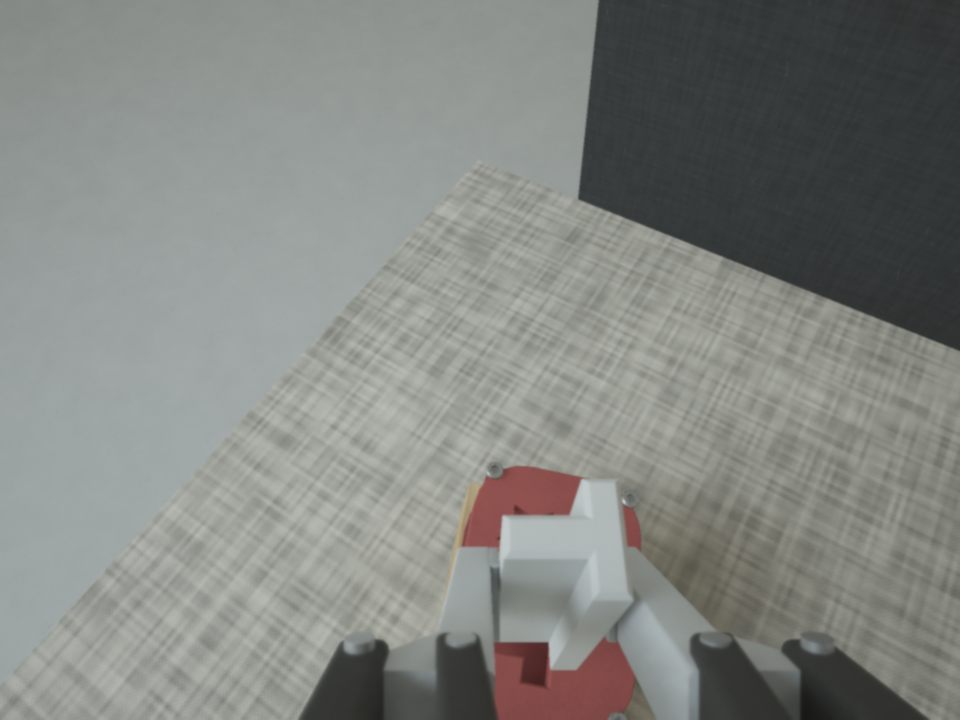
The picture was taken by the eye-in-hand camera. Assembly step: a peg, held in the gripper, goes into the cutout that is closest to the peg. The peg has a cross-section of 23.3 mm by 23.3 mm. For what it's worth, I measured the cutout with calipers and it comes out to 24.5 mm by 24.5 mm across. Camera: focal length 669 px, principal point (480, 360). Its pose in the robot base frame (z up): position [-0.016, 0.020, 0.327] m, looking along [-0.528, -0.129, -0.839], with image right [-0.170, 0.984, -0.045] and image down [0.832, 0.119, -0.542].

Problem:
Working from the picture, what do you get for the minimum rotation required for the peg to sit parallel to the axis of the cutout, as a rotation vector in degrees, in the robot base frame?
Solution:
[-7, 0, 0]
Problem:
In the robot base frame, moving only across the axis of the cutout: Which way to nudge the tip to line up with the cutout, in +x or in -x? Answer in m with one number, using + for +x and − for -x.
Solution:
-0.0010
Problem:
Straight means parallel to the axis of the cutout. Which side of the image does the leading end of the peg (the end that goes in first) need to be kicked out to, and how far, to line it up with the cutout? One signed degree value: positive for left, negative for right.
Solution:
7°
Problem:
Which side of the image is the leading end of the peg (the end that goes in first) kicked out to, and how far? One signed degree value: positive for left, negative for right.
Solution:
-7°
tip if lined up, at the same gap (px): (533, 624)
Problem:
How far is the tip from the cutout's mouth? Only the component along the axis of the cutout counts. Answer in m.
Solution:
Can't tell exactly from nearly end-on: roughly 0.0100 to 0.0350 m. A side view would help.
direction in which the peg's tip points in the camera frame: [0.00, 0.54, 0.84]
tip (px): (533, 627)
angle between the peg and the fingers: 32°
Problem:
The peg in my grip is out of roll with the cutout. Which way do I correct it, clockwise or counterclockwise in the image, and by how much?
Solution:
Clockwise, by 10°.
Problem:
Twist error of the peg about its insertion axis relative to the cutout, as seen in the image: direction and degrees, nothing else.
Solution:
counterclockwise 10°
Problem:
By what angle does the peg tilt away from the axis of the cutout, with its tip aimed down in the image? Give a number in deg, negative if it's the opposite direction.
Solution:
1
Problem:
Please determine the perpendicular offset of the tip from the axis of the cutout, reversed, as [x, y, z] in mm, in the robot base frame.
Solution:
[-1.0, -0.1, 0.0]
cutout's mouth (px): (516, 639)
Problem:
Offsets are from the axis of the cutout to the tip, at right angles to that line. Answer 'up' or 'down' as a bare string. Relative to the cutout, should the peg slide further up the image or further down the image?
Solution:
up
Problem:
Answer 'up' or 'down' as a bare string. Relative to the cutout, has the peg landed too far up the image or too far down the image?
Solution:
down
